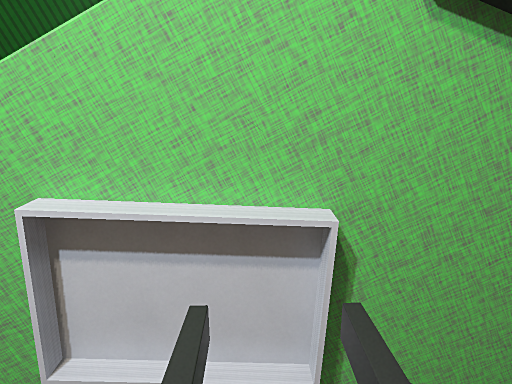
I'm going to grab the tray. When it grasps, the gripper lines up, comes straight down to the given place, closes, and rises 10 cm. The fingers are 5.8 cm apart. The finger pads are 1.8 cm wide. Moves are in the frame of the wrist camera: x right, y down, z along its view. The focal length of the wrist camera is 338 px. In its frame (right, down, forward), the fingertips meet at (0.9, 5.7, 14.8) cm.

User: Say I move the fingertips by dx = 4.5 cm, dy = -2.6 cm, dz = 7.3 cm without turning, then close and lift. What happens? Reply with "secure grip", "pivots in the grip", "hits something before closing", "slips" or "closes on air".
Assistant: secure grip

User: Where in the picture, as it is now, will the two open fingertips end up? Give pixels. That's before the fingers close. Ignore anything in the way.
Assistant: (293, 239) and (381, 238)

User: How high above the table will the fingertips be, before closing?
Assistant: 1.5 cm

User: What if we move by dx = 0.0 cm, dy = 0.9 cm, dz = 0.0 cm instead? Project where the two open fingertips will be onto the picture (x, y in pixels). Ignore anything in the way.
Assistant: (209, 344) and (341, 341)

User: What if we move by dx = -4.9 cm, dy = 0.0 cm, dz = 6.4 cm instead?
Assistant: (144, 283) and (237, 282)

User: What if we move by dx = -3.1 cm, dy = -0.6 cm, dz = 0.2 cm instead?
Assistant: (139, 307) and (270, 305)

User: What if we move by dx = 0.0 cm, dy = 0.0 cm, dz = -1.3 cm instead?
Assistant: (204, 336) and (349, 333)
